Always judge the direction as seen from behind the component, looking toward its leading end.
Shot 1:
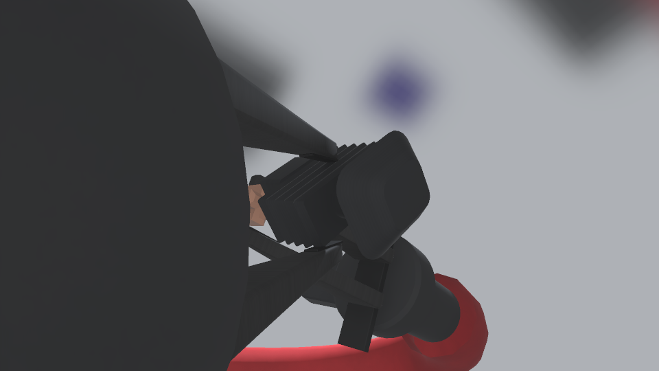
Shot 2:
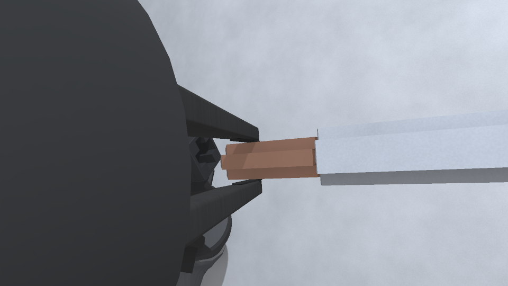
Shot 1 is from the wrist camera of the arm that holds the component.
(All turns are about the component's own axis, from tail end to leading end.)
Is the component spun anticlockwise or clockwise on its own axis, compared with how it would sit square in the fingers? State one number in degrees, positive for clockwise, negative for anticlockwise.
-29
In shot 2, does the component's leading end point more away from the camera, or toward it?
Toward
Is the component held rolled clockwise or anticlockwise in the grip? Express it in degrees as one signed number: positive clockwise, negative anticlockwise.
-29
